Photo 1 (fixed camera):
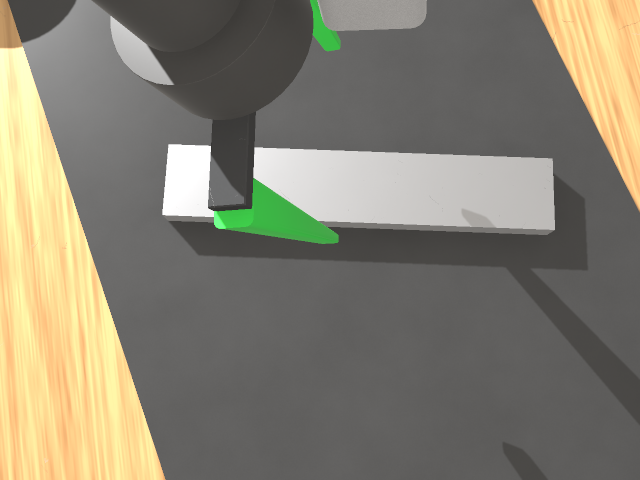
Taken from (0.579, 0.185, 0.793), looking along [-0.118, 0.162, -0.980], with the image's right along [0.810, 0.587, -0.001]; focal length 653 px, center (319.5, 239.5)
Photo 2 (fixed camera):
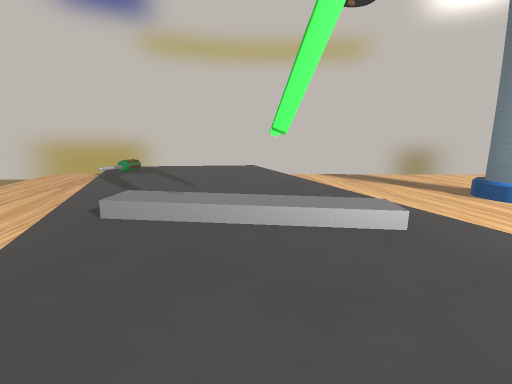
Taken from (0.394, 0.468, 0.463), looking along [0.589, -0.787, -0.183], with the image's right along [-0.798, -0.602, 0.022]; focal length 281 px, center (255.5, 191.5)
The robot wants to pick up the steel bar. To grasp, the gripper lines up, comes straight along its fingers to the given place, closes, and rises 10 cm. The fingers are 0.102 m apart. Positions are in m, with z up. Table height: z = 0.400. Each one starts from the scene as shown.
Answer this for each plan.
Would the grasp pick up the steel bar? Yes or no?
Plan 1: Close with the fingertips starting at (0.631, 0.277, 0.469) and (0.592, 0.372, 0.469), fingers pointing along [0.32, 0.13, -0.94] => No
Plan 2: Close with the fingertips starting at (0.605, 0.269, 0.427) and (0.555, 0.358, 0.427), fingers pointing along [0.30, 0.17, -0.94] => No
